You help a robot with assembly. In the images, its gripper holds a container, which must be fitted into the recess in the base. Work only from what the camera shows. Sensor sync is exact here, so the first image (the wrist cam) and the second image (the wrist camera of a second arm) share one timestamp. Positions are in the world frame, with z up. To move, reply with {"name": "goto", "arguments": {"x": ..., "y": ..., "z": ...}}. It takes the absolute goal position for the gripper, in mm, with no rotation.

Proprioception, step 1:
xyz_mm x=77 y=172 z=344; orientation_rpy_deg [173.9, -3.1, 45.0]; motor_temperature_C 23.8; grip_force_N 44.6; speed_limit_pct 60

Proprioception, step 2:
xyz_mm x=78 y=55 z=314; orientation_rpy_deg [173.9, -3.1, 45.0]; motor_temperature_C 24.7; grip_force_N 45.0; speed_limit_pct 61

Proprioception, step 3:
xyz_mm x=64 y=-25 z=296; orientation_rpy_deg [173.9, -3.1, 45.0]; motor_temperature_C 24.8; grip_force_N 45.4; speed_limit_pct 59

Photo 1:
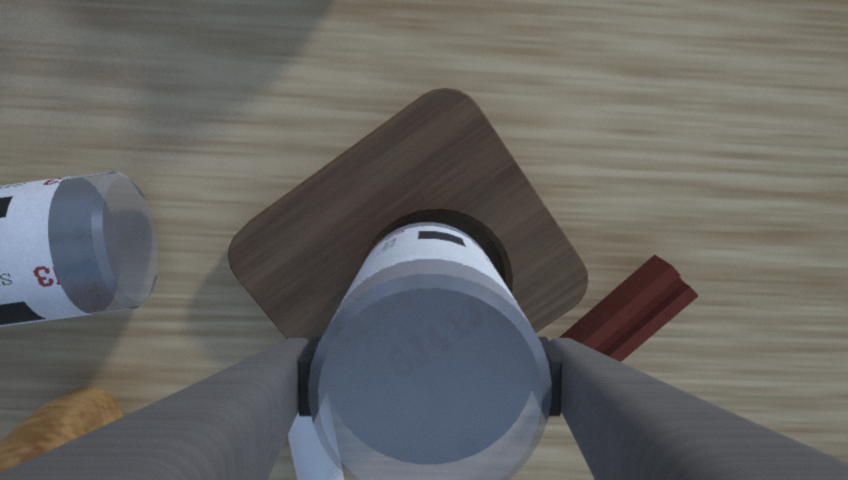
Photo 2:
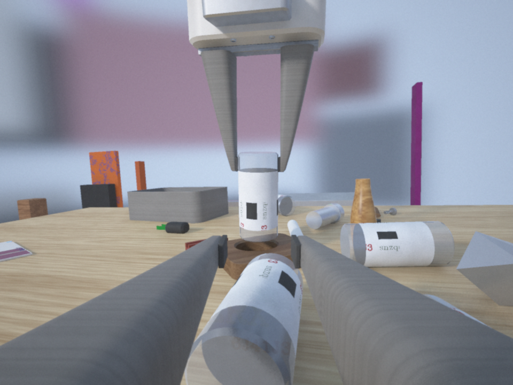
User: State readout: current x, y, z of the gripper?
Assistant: x=64 y=-25 z=296
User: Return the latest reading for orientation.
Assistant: [173.9, -3.1, 45.0]
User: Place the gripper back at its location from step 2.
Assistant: {"name": "goto", "arguments": {"x": 78, "y": 55, "z": 314}}
